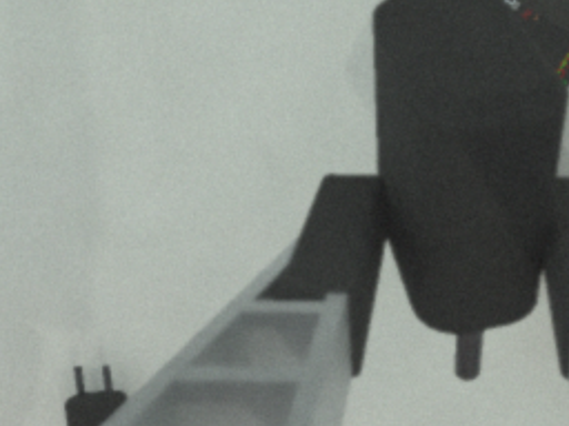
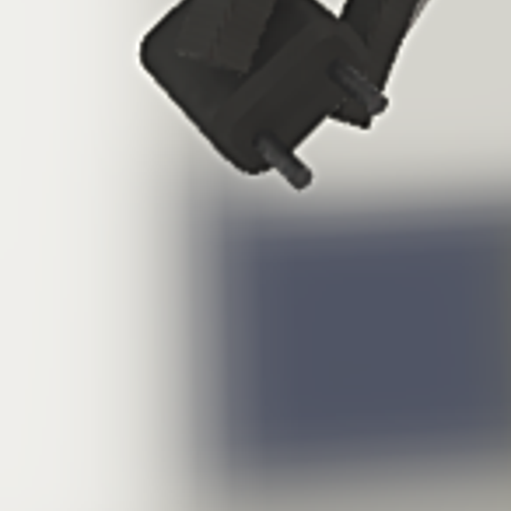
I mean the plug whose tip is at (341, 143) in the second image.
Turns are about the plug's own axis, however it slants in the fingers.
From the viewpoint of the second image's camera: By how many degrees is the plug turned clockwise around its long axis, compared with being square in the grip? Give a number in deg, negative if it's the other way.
18
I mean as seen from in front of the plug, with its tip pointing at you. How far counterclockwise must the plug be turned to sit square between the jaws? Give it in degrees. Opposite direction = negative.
18
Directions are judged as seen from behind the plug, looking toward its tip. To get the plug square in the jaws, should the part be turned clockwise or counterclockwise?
clockwise
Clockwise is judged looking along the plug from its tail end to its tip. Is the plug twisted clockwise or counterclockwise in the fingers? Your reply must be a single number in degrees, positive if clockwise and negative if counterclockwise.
-18
